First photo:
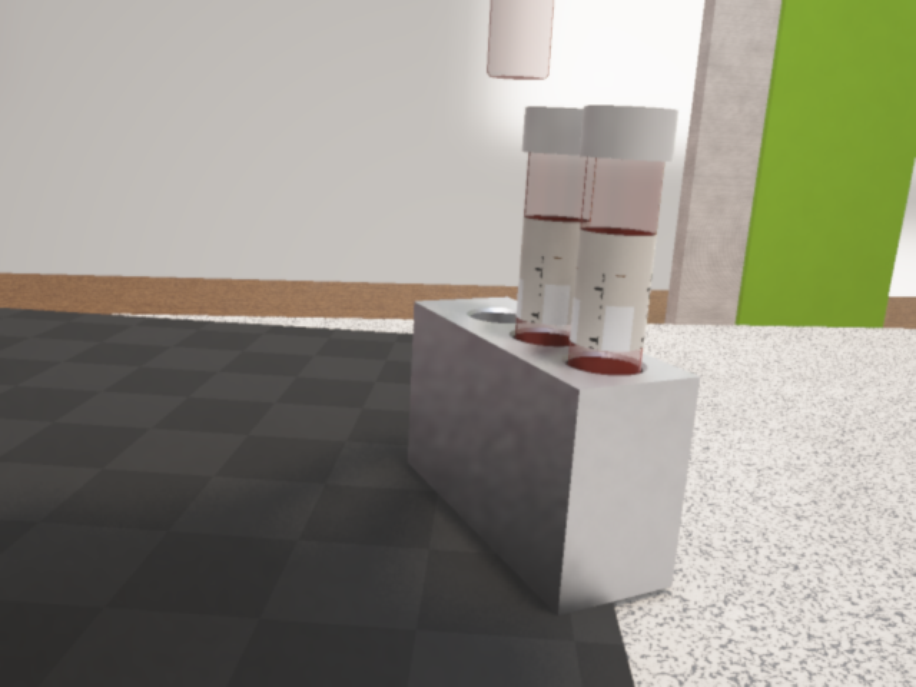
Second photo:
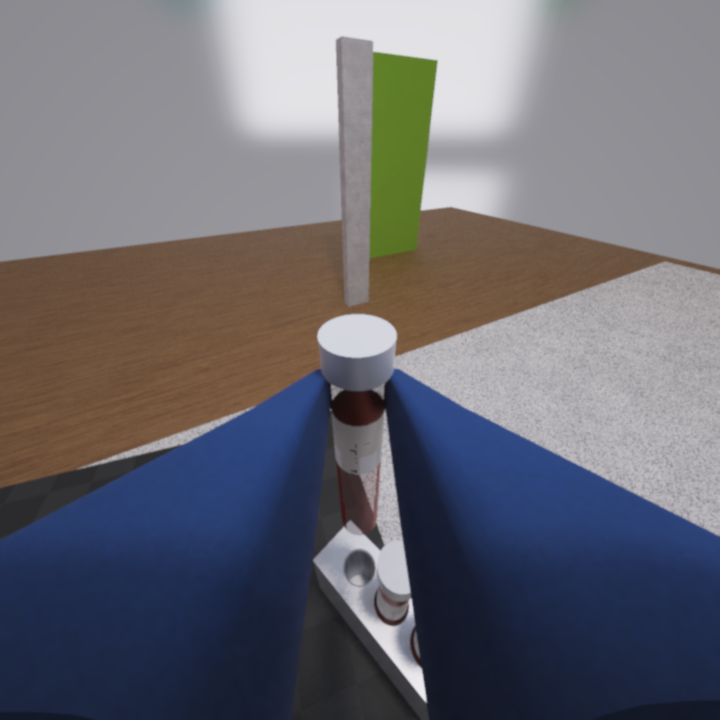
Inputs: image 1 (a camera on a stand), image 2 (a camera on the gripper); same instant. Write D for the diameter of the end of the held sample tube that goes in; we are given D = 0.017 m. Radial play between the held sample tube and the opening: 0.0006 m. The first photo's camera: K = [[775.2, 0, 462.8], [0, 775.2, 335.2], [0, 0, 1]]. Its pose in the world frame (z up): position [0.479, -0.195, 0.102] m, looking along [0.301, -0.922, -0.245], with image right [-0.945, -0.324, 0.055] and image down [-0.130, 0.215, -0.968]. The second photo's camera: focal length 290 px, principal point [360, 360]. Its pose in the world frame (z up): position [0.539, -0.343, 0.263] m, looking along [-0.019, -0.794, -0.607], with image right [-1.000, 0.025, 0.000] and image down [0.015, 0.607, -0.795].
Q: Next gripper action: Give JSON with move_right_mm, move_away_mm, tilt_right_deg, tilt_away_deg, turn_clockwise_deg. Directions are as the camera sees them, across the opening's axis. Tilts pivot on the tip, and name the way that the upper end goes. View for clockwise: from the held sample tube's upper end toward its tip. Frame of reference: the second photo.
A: {"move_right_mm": -0.1, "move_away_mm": 0.0, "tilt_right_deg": 0, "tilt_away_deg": 0, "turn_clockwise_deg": 0}
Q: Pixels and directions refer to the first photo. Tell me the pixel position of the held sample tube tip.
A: [517, 78]
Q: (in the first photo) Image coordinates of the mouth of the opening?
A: [501, 315]
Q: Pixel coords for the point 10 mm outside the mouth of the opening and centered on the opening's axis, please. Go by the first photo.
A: [503, 281]
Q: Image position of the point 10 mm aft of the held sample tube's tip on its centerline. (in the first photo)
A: [520, 38]
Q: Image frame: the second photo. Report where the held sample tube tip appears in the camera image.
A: [359, 517]
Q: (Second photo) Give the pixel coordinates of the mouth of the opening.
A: [359, 566]
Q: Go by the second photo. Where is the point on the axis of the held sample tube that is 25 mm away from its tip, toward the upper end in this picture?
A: [359, 490]
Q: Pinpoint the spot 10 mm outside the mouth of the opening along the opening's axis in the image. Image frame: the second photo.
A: [359, 560]
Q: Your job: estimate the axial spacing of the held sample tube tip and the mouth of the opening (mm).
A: 66
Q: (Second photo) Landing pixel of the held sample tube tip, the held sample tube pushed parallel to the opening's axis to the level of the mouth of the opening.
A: [359, 566]
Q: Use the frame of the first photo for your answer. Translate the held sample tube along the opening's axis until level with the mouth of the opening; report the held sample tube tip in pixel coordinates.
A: [501, 315]
